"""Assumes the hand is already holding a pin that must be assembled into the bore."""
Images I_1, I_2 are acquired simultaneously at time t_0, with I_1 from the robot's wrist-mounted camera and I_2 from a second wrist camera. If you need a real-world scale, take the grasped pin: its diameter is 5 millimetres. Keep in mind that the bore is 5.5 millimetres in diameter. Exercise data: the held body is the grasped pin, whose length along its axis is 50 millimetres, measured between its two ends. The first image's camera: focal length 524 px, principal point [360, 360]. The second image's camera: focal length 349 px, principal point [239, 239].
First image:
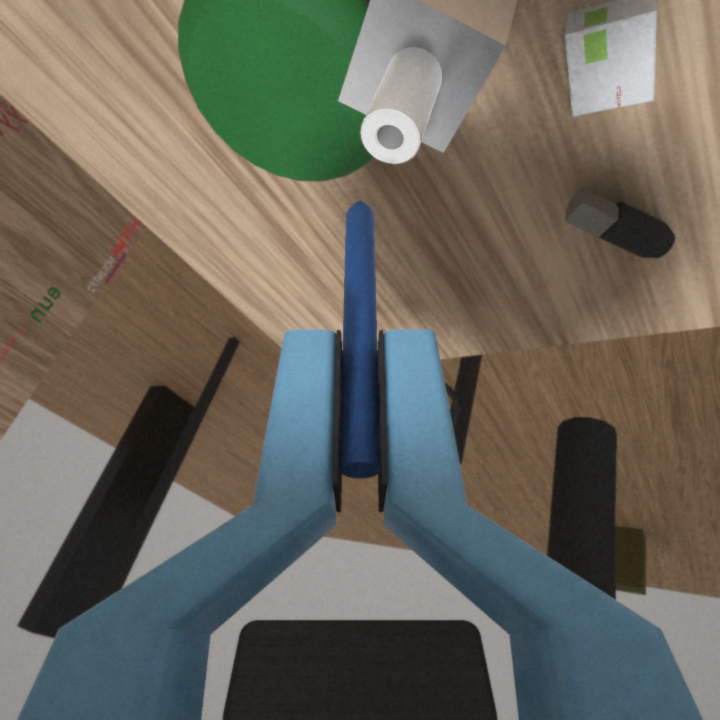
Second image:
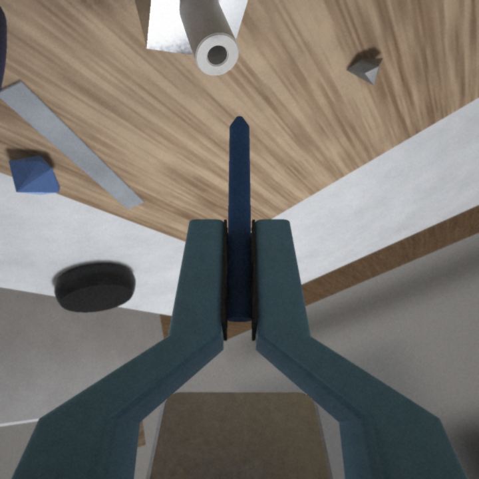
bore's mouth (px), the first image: [389, 138]
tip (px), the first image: [359, 205]
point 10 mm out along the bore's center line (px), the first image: [377, 170]
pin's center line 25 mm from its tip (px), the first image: [359, 312]
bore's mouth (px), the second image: [217, 56]
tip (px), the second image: [239, 118]
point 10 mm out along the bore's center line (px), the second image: [226, 79]
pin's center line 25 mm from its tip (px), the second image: [239, 205]
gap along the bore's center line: 23 mm
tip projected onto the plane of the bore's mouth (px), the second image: [217, 63]
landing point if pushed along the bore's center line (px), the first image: [390, 128]
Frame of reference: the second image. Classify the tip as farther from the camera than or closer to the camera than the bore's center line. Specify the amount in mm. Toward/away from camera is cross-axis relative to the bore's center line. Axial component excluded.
2 mm farther
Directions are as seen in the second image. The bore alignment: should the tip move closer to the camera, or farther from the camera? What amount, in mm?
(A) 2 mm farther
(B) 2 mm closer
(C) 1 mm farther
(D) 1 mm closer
B
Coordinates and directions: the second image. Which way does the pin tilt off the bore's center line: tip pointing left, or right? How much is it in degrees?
16° right
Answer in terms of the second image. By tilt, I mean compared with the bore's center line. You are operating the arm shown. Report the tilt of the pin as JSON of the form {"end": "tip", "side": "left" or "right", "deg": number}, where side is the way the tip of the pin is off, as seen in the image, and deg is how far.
{"end": "tip", "side": "right", "deg": 16}
